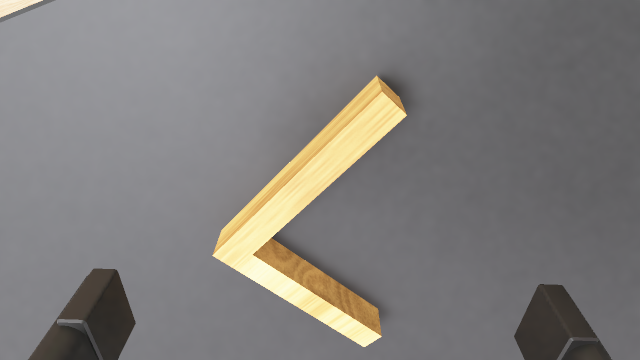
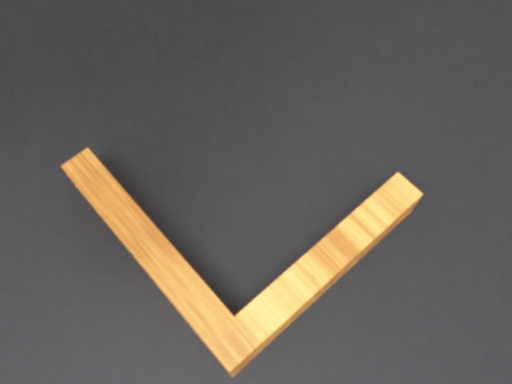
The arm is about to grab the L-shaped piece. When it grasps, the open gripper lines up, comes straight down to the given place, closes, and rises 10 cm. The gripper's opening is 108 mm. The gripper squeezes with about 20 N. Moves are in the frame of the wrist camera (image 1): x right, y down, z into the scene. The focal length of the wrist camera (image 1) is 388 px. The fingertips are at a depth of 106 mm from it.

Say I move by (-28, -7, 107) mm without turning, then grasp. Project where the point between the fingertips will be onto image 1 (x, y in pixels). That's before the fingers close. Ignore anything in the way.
(271, 228)

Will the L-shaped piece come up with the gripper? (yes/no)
no

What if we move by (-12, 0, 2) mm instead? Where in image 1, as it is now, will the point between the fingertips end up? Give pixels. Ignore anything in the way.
(284, 302)

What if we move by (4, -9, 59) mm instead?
(334, 237)
